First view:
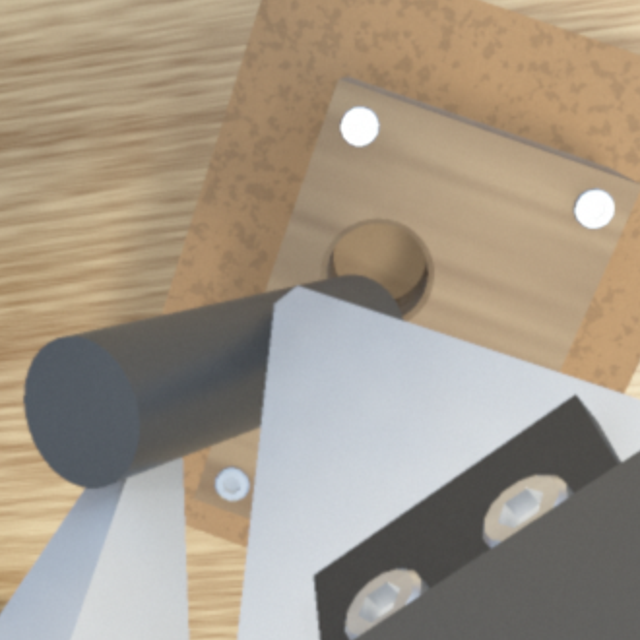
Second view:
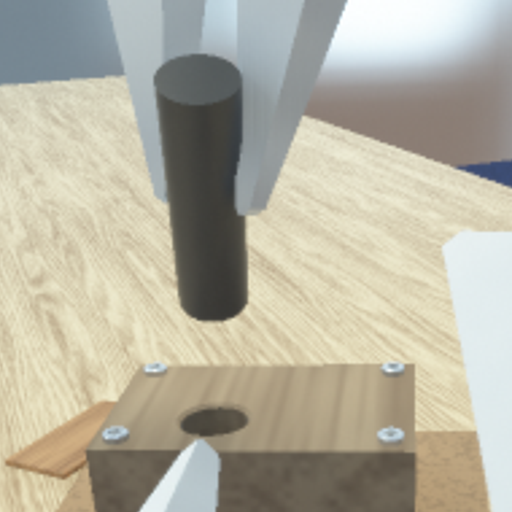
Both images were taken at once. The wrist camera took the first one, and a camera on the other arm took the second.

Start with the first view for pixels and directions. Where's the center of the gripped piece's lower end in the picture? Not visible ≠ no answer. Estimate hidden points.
(353, 331)

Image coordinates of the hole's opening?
(376, 275)

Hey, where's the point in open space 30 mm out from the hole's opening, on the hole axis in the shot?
(371, 314)

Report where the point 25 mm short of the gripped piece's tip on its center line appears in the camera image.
(249, 362)

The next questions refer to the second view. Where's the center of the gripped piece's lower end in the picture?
(213, 297)

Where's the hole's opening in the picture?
(214, 418)

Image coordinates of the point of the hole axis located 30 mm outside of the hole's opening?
(202, 297)

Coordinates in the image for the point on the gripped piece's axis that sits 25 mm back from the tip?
(207, 209)

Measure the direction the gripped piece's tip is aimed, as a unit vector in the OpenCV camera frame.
[-0.04, 0.61, 0.79]

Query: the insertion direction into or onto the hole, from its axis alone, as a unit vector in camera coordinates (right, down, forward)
[0.04, 0.90, 0.43]

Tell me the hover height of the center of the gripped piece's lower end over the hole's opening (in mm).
30.7 mm

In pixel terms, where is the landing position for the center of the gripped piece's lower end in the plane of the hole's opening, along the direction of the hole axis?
(224, 421)

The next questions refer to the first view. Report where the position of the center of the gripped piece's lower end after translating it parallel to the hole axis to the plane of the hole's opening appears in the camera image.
(362, 288)

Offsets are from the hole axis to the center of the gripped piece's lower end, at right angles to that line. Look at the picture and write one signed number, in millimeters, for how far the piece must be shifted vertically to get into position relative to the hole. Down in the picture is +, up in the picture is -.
-2.2 mm

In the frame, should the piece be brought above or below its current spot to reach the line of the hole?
Above

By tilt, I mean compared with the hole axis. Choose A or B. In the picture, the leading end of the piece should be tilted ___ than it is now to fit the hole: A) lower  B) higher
B

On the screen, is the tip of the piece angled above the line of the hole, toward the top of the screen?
No

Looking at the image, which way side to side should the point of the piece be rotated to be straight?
Left

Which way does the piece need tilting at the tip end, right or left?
Left
